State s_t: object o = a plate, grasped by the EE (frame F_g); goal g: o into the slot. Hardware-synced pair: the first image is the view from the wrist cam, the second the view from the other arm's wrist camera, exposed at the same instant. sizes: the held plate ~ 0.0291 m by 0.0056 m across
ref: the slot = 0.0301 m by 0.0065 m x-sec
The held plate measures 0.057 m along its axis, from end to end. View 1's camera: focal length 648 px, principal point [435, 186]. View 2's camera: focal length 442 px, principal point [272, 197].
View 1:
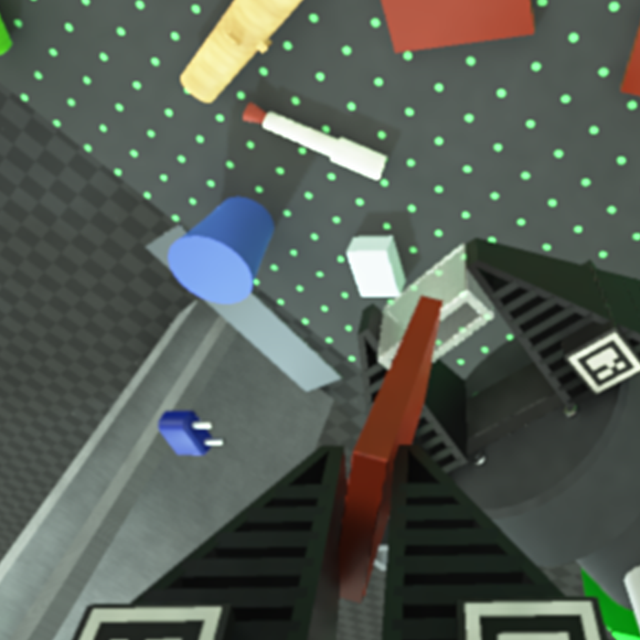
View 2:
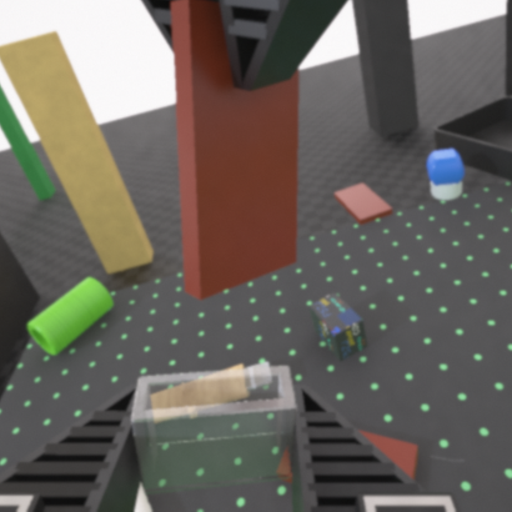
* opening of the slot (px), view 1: [434, 338]
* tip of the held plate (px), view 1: [422, 350]
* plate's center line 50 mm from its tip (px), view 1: [369, 497]
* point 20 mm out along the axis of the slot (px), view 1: [434, 388]
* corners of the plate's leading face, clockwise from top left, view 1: [420, 294], [443, 300], [423, 403], [402, 398]
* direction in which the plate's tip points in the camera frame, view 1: [0.16, -0.26, 0.95]
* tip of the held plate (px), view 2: [245, 276]
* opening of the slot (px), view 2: [215, 390]
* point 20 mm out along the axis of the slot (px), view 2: [212, 323]
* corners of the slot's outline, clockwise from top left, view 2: [149, 384], [279, 374], [283, 397], [145, 409]
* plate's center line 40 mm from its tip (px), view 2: [242, 98]
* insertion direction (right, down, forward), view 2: [-0.03, 0.89, 0.45]
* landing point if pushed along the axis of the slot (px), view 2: [244, 347]
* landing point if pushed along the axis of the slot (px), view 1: [424, 297]
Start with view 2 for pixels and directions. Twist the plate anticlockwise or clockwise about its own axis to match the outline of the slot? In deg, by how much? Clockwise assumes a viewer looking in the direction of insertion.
clockwise, 38°
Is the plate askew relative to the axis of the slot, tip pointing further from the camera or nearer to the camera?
nearer
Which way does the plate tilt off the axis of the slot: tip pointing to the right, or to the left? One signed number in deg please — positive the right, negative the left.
0
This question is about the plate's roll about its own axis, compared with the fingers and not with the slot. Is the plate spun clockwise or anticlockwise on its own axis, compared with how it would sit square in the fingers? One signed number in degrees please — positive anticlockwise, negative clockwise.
-10
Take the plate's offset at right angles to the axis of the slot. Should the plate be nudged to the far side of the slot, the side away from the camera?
No
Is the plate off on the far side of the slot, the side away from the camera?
Yes
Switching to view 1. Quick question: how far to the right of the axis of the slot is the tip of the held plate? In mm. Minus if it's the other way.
-3.2
